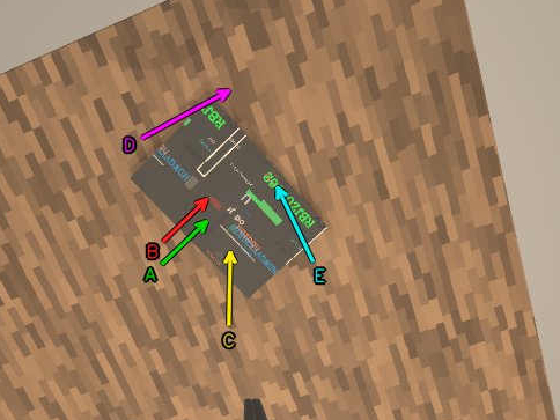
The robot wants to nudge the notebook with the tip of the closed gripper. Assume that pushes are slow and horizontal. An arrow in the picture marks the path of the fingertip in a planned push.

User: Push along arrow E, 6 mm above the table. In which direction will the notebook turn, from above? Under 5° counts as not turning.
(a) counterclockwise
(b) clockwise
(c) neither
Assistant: a
